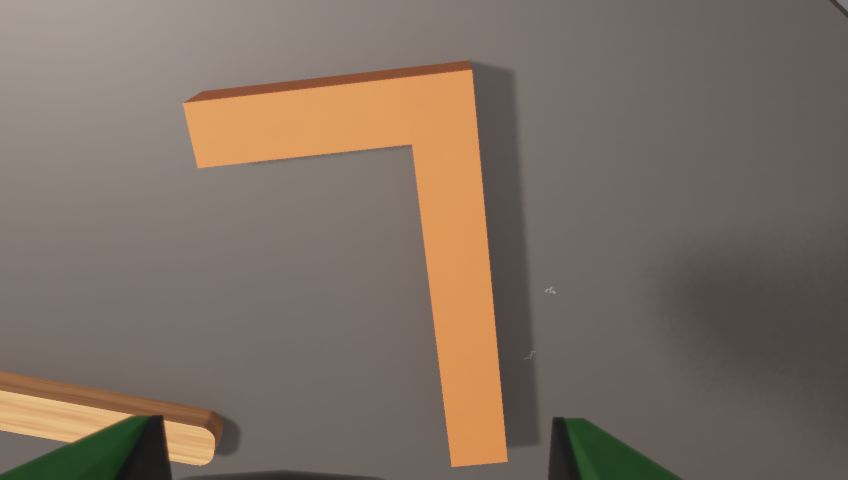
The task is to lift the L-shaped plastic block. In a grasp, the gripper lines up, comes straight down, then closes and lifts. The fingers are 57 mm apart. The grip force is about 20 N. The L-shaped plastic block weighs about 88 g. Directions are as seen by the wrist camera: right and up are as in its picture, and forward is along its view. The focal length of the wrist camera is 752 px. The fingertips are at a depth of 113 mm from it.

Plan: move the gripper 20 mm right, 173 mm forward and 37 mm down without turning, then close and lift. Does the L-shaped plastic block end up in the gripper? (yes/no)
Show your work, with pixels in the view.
Open fingertips: (374, 423) and (524, 424)
Their height above the table: 13 mm
Way in: clear.
The fingers overlap it by 8 mm from their tips.
Width at the pads: 21 mm
Once gripped, the pads press on it head-on.
Weight: about 88 g
Center of mass: (411, 227), 82 mm horizontally from the middle of where it's gripped
The pads can hold that.
Answer: yes
